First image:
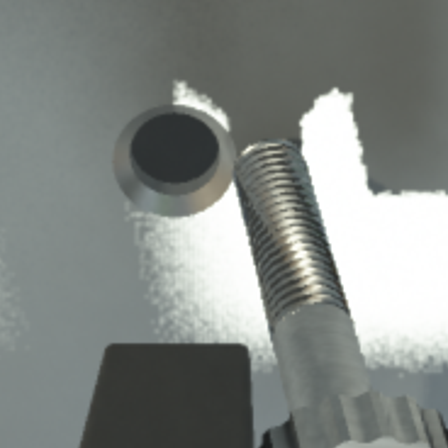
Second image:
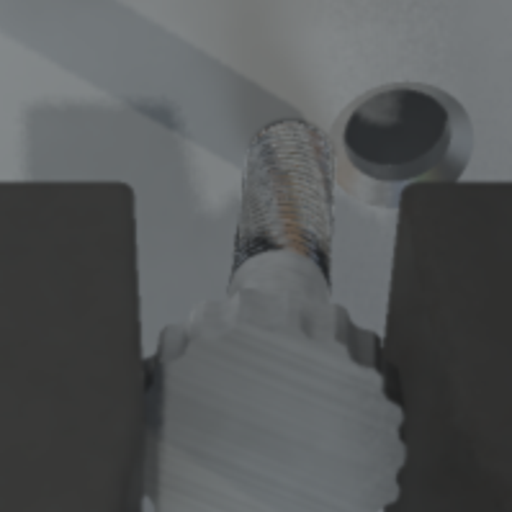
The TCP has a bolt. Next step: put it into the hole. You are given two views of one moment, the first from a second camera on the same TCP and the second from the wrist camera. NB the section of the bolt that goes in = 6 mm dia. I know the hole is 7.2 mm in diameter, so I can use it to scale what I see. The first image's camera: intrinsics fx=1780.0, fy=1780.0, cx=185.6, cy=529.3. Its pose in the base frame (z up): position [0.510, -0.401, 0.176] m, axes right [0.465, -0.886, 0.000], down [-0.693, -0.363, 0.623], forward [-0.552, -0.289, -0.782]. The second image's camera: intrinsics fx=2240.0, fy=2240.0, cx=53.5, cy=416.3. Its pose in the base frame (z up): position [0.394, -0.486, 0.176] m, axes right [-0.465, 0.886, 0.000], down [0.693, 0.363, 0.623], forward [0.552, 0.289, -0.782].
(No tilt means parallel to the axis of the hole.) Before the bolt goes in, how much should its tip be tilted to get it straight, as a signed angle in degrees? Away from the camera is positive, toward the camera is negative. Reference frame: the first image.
+9°
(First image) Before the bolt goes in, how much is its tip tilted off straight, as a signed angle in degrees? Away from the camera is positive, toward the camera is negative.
-9°
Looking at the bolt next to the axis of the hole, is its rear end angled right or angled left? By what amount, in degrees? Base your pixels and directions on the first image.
7 degrees right
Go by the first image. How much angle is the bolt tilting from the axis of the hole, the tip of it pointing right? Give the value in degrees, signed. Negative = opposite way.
-7
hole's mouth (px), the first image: (174,162)
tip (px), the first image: (269,168)
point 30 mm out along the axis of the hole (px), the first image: (172,376)
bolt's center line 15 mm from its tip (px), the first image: (302,293)
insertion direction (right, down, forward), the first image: [0.00, -0.62, 0.78]
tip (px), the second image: (290,162)
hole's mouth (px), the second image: (399,146)
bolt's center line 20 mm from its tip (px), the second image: (278,299)
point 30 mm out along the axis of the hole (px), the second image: (465,433)
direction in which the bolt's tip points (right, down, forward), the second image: [0.13, -0.49, 0.86]
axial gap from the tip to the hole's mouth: 1.6 mm
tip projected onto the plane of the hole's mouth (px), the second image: (288,149)
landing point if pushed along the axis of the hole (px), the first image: (268,159)
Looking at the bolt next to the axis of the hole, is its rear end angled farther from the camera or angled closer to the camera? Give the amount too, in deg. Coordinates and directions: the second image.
10 degrees closer
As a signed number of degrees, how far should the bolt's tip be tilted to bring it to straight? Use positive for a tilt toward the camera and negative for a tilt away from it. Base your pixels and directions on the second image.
+10°
